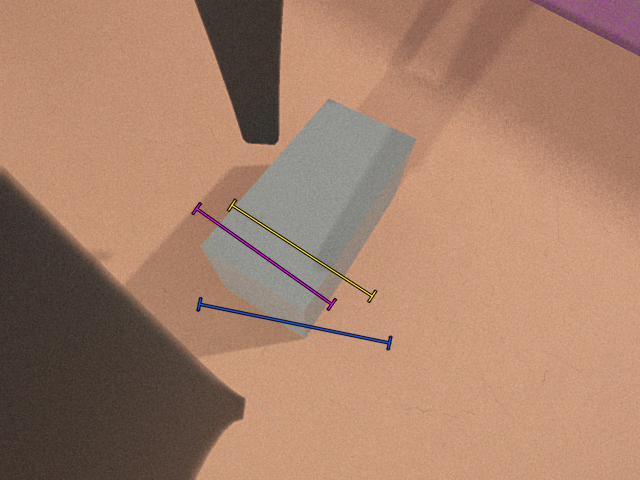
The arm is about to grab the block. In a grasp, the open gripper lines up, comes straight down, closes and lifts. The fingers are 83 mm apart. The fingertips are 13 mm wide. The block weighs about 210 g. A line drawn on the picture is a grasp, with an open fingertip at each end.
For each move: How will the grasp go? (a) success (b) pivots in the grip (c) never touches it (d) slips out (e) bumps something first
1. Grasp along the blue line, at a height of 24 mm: d
